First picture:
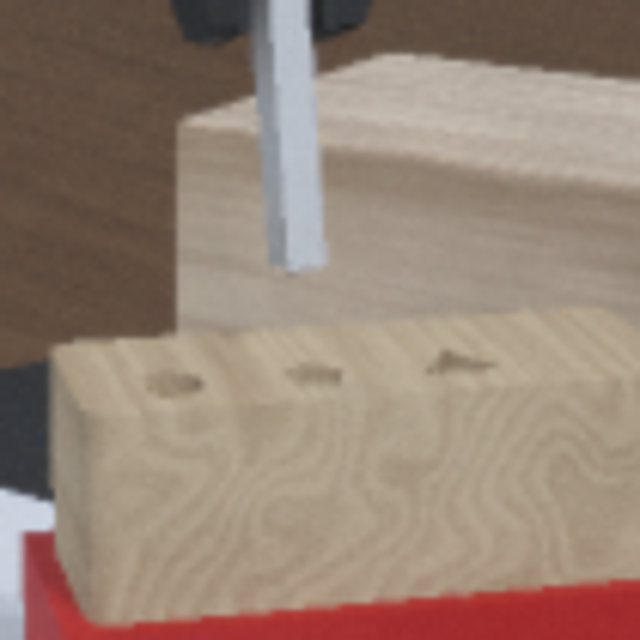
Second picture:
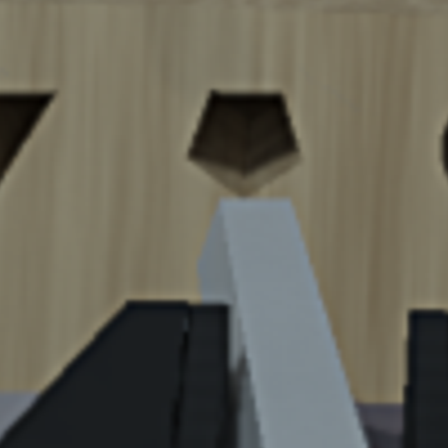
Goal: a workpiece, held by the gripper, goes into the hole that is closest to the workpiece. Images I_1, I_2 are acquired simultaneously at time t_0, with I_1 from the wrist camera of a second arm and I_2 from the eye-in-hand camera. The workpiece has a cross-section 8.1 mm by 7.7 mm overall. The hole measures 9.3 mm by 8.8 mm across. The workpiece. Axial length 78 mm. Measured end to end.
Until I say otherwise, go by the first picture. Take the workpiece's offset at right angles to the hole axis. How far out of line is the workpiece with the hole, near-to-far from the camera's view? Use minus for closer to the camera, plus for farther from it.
+3.5 mm

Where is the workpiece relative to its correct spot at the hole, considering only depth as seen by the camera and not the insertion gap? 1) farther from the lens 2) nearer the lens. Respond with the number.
1

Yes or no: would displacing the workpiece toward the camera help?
Yes

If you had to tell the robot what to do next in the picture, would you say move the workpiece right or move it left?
I'd say move it right.

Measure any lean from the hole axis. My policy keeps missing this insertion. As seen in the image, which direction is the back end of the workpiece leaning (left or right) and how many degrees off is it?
Left, 5 degrees

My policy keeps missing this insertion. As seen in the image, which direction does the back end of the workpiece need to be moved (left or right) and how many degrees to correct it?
Right, 5 degrees
